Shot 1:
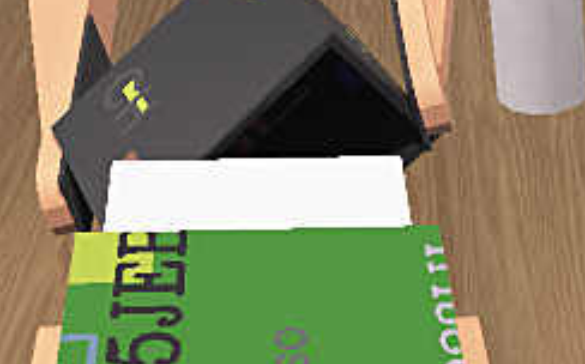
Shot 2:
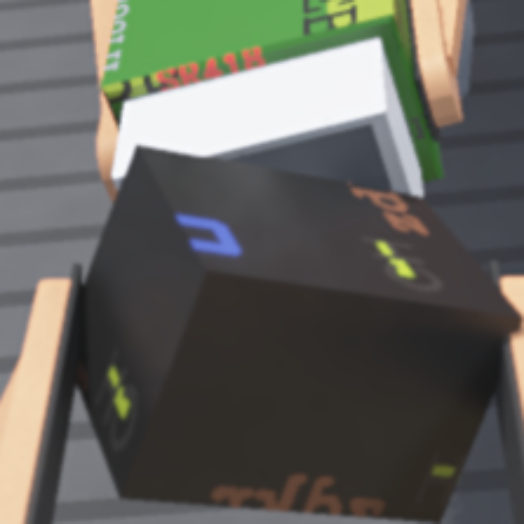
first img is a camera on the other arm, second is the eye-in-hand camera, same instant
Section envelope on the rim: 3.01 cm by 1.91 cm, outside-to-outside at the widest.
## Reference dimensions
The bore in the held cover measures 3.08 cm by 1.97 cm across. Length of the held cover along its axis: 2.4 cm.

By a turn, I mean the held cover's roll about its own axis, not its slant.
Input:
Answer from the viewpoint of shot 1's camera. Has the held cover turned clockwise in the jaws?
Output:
No
